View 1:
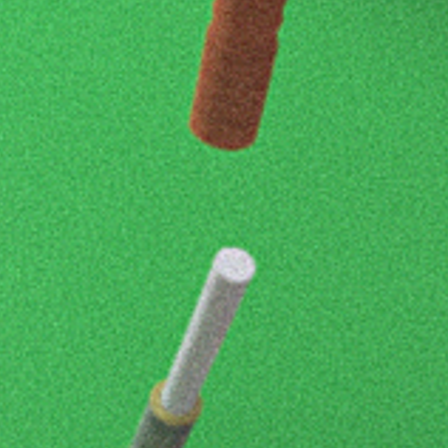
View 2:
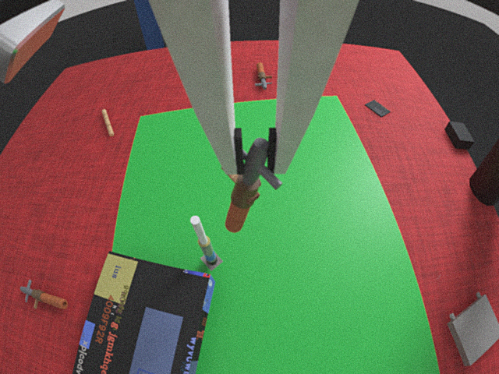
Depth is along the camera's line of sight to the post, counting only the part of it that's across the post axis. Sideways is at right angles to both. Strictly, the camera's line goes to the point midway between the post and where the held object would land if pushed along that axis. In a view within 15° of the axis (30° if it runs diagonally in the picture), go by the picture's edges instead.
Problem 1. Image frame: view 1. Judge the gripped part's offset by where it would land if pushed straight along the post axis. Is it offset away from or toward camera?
Away

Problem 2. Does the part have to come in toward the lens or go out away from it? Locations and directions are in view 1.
in

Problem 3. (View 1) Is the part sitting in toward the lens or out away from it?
out

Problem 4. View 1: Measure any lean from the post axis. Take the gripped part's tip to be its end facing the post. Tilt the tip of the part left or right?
Left

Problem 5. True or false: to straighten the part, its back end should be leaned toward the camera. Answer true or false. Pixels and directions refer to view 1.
true

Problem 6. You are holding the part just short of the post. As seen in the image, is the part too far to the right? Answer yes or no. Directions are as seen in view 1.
No

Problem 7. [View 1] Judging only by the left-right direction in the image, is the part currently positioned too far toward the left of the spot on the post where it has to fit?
Yes
